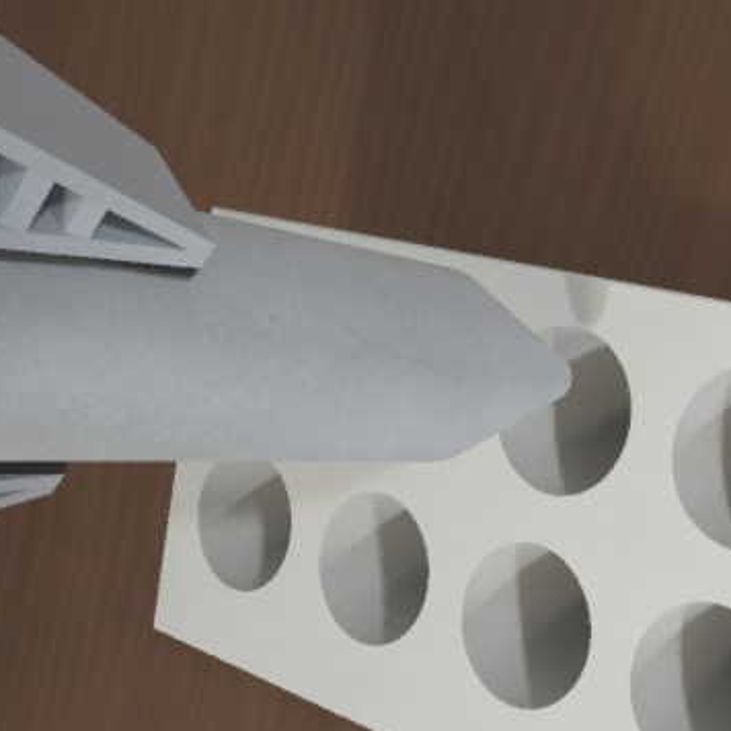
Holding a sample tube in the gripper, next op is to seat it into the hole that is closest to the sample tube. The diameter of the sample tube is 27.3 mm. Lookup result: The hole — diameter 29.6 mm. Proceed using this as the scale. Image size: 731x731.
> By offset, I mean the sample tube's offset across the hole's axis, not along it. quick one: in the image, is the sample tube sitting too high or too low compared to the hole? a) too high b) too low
a
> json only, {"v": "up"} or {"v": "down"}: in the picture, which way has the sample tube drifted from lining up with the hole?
{"v": "up"}
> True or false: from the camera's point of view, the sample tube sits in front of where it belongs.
True
